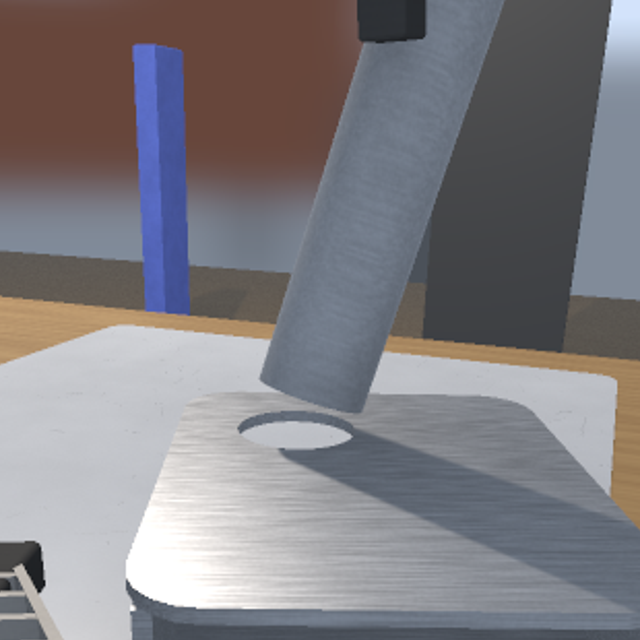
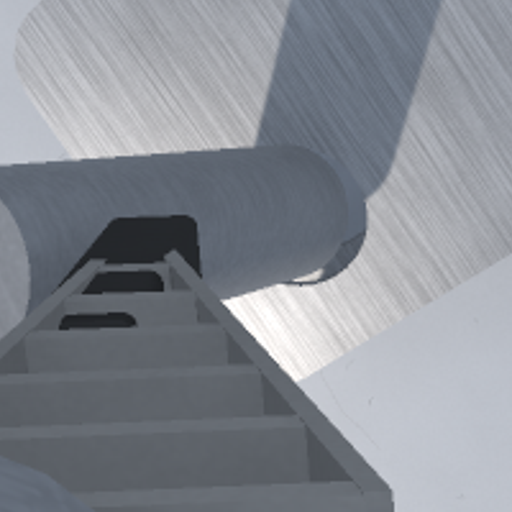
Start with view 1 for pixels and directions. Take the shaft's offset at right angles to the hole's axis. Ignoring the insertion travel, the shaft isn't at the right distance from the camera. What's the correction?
Move it farther from the camera.
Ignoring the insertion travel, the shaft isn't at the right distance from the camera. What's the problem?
It's too close to the camera.
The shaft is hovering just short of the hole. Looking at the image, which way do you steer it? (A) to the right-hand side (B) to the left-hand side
B
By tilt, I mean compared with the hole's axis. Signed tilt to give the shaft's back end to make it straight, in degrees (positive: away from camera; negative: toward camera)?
-8°
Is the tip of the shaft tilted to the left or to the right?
The tip is tilted to the left.
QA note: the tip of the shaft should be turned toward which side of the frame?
Right
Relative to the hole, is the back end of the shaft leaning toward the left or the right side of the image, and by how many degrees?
Toward the right side, 17 degrees
